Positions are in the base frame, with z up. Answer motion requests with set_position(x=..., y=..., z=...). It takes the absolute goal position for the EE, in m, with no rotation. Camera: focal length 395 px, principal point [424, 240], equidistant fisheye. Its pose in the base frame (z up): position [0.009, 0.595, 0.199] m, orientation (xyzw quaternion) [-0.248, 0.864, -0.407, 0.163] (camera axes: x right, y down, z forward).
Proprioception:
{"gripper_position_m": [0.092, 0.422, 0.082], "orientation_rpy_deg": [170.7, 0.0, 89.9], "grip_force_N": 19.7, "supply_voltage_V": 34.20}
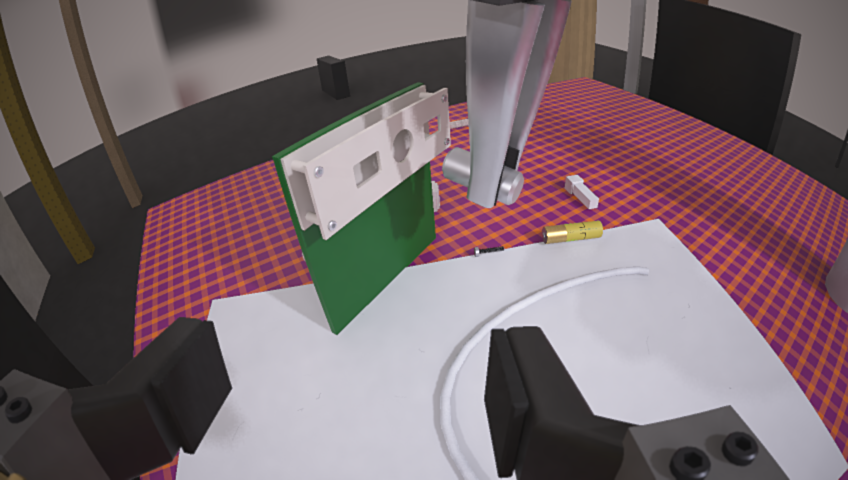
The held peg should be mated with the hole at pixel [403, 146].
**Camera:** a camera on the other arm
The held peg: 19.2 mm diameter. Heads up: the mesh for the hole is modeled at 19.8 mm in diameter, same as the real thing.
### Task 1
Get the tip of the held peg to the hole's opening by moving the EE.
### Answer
set_position(x=0.114, y=0.435, z=0.093)
